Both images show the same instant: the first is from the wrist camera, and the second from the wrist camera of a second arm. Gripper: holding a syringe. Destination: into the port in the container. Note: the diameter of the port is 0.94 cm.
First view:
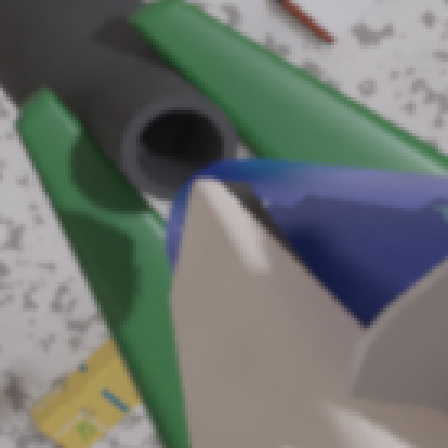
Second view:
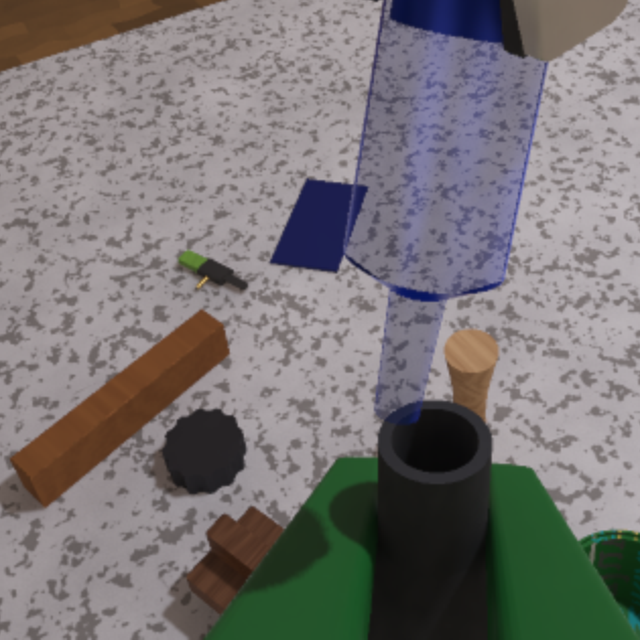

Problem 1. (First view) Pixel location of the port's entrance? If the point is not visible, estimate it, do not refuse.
(179, 149)
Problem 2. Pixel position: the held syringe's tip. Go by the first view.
(203, 228)
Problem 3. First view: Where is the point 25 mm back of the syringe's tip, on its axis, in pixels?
(283, 250)
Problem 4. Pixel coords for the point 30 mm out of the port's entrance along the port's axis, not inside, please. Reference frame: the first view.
(289, 252)
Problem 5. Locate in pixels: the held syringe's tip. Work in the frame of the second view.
(396, 412)
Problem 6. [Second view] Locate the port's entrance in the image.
(435, 439)
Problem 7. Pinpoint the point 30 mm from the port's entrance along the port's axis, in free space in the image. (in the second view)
(443, 198)
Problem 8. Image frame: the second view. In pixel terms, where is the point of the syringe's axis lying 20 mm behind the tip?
(431, 223)
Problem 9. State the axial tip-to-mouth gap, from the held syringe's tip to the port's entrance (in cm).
0.79
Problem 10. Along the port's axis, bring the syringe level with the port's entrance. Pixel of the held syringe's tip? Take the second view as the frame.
(396, 470)
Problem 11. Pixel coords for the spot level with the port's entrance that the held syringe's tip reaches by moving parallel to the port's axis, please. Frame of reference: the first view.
(178, 202)
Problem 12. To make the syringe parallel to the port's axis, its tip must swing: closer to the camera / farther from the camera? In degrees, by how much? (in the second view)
14 degrees farther
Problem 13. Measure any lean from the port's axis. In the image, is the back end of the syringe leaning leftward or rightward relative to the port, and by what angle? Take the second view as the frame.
Rightward, 9°
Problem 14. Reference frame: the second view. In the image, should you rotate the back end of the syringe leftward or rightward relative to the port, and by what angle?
Leftward, 9°
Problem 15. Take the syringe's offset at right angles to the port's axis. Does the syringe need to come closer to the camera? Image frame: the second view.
No.
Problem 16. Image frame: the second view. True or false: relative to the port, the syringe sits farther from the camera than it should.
False
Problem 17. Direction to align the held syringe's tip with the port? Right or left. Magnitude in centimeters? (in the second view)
0.40 cm right
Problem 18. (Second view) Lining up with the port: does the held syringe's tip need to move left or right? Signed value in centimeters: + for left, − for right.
-0.40
